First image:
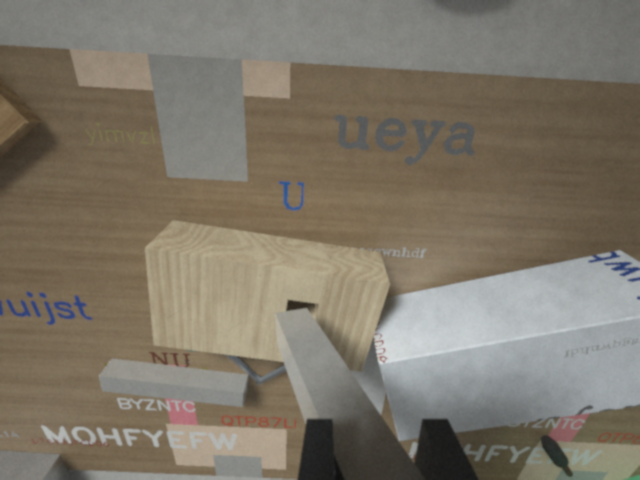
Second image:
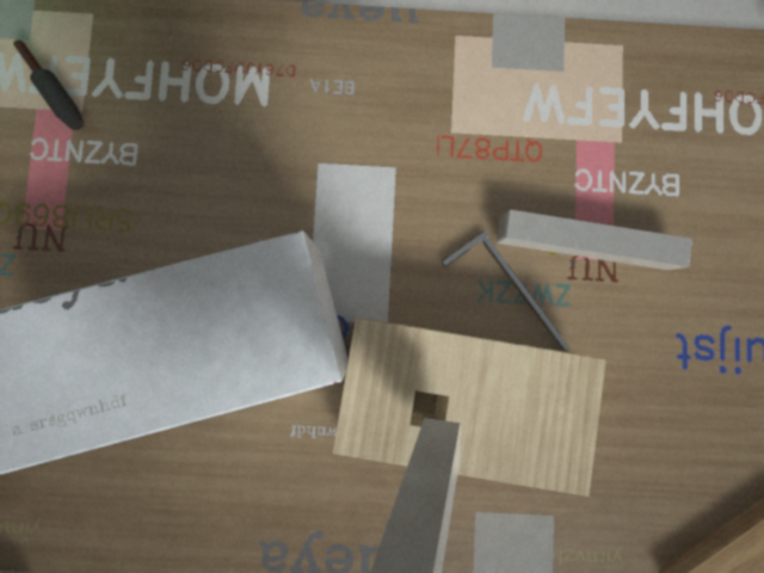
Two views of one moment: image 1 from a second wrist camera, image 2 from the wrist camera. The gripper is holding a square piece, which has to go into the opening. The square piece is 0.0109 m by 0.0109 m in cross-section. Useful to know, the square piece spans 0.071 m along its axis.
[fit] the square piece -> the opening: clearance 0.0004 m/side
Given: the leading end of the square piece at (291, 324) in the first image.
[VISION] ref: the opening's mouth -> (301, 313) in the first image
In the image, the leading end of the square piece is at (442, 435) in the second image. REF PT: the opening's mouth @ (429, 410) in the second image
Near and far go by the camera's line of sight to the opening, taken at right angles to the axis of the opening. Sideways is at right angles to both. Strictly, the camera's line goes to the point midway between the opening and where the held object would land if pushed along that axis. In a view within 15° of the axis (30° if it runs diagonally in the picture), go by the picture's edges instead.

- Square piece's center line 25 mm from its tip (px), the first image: (310, 363)
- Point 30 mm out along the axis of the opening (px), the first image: (294, 380)
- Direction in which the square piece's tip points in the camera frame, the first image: [-0.29, -0.16, 0.94]
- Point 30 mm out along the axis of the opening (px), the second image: (445, 439)
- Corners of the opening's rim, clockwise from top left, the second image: (415, 390), (449, 396), (444, 431), (409, 425)
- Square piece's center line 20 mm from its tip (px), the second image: (431, 480)
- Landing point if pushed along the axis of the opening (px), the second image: (436, 424)
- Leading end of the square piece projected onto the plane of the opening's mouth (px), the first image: (294, 304)

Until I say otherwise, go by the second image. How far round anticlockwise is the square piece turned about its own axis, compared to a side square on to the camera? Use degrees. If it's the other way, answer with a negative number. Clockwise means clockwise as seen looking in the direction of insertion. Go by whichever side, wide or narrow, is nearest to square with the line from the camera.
12

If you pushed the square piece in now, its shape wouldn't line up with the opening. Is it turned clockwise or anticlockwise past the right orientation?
It's turned anticlockwise past it.

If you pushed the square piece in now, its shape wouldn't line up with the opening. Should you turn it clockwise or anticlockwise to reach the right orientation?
Turn it clockwise.

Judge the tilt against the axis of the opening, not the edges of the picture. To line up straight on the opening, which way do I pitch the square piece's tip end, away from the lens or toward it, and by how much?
Away from the lens, 7°

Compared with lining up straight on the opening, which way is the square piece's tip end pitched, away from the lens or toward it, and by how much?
Toward the lens, 7°

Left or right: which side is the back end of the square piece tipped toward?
Left

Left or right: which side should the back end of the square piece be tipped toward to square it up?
Right

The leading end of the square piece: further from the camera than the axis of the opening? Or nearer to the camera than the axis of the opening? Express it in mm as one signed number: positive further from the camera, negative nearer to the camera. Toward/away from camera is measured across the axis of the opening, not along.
5.2

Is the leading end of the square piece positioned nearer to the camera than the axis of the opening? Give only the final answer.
No

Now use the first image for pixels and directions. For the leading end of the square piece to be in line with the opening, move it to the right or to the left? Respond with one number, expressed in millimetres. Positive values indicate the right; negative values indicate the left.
2.9

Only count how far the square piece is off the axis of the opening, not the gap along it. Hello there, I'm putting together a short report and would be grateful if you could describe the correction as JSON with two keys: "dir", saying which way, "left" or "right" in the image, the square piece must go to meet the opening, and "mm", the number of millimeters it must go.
{"dir": "right", "mm": 2.9}
